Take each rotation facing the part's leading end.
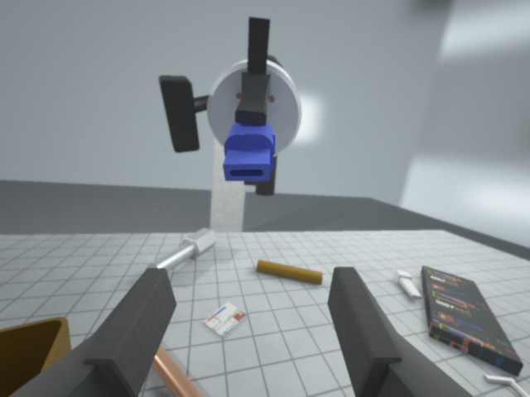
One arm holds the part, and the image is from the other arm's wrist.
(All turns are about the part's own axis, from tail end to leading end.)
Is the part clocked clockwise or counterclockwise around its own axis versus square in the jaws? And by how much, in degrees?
Counterclockwise, 6°
